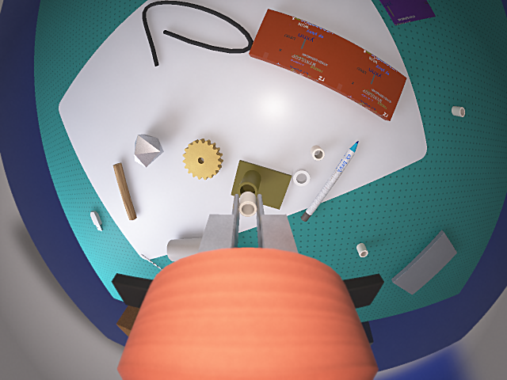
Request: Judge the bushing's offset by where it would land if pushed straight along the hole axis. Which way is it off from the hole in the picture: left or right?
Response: Right

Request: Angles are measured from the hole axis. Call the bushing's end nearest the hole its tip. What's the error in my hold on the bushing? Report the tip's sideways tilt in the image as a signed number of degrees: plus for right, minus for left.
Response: -8°

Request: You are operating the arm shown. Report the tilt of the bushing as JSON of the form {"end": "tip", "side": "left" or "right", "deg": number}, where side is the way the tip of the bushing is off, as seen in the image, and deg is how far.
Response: {"end": "tip", "side": "left", "deg": 8}

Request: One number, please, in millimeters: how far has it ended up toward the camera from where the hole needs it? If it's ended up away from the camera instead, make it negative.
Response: +10.8 mm
